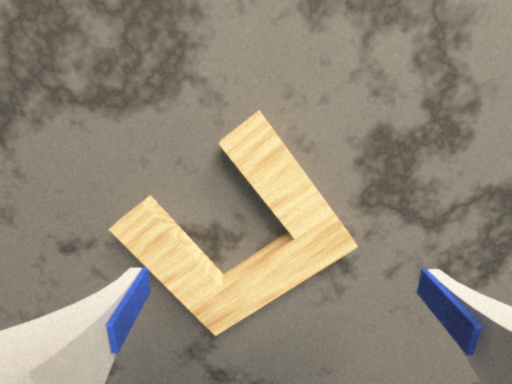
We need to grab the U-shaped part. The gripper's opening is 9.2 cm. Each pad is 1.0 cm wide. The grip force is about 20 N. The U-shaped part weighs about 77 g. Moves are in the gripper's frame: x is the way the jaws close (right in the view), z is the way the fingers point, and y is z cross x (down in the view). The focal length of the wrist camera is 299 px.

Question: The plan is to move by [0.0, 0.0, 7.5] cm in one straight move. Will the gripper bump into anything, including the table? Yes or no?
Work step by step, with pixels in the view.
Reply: Path of the gripper's tip: [284, 279] to [272, 202]
Height above the table: 10.2 cm to 2.7 cm
Nothing is in the way.
Answer: No

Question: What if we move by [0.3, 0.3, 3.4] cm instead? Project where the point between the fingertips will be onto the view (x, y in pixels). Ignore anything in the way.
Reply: [283, 241]

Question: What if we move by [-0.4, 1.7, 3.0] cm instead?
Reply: [267, 272]

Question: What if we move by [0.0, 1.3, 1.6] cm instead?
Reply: [279, 284]

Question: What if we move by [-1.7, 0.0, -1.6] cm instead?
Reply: [229, 312]

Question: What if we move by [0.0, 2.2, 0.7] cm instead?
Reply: [281, 317]

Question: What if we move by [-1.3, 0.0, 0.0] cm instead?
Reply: [247, 279]
